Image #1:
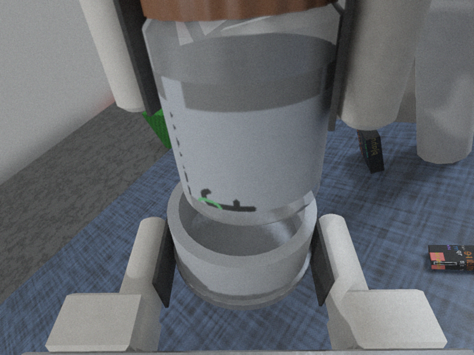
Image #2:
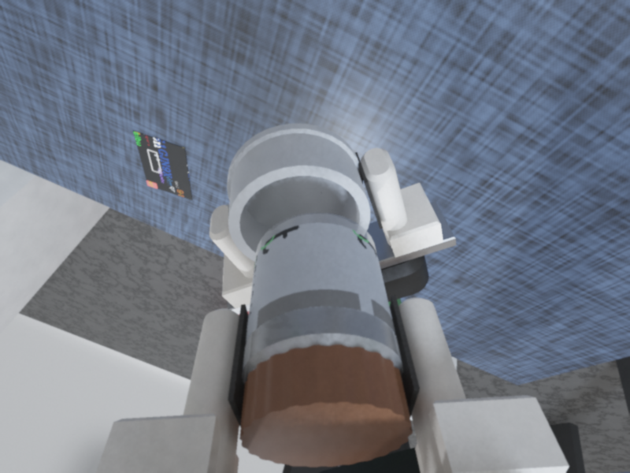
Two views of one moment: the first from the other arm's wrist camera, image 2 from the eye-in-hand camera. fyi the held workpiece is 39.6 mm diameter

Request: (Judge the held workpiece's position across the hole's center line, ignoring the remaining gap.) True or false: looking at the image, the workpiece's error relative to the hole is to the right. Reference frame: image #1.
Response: True
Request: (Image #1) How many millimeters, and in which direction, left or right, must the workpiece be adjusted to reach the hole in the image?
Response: 3 mm, left
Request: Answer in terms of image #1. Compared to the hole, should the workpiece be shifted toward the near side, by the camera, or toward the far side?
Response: Toward the far side, 3 mm.
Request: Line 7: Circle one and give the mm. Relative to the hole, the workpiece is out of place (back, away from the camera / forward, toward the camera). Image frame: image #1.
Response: Forward, toward the camera, 3 mm
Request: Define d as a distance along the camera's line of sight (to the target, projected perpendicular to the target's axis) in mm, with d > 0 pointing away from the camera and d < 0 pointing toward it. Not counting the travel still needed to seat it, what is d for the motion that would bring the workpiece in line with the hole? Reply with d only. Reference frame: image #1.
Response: 3
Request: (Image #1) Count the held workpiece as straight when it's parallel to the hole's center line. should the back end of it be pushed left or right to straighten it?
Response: right
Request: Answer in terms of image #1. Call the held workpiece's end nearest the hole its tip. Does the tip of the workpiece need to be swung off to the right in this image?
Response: No.
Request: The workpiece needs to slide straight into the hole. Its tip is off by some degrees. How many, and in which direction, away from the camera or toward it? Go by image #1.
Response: 4 degrees, toward the camera.
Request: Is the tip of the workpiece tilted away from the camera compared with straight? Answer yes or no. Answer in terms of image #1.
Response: no
